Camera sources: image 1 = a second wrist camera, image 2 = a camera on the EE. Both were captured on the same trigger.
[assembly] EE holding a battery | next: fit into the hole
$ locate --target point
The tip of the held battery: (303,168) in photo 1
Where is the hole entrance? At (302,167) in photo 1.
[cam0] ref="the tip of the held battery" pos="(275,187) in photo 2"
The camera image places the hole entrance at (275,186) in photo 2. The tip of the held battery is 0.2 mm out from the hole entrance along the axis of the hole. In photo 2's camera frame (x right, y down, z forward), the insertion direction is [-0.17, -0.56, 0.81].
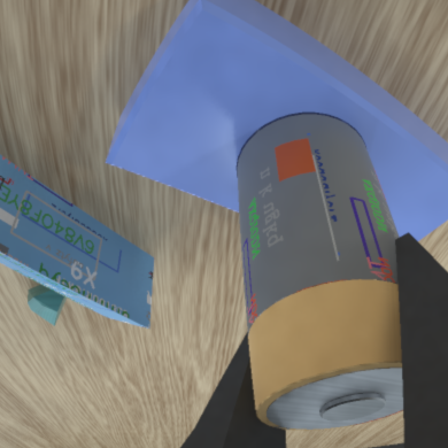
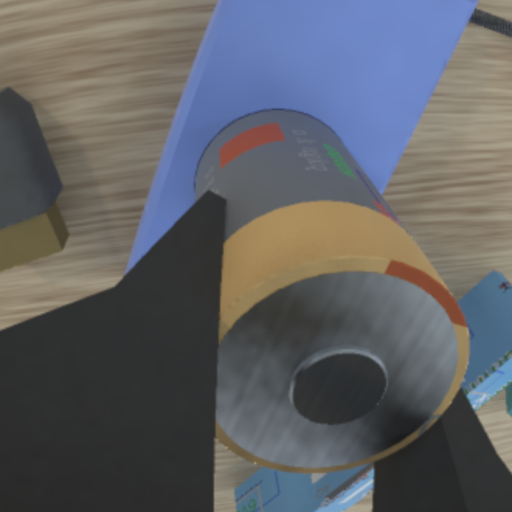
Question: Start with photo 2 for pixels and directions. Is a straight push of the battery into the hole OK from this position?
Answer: Yes. It's lined up and straight, so guide it straight in.
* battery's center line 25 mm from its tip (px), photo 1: (318,242)
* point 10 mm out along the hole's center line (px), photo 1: (308,194)
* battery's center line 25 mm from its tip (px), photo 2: (292,241)
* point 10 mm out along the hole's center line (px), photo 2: (281,205)
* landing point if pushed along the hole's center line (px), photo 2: (275,186)
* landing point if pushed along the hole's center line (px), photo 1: (303,167)
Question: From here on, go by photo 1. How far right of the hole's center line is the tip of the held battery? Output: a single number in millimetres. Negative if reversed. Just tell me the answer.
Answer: 0.0
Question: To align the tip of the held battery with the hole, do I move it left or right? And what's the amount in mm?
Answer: 0.0 mm
